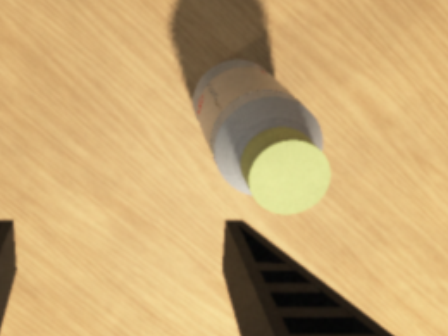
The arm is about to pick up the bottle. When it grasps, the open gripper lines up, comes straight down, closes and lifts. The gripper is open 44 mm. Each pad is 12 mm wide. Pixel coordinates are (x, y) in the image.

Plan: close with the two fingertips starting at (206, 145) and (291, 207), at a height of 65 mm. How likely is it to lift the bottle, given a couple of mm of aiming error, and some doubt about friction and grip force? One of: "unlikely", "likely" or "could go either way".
could go either way
